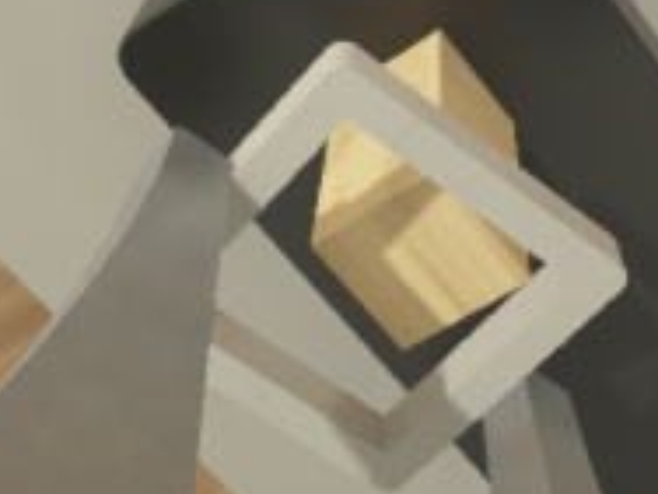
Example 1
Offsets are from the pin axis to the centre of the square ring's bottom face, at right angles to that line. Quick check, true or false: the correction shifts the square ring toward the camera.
False
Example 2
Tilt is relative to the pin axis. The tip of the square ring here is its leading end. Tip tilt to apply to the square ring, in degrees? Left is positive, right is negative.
-3°
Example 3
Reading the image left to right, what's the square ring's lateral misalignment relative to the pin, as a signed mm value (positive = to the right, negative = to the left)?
-4.9 mm
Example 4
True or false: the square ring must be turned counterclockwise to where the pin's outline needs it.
False
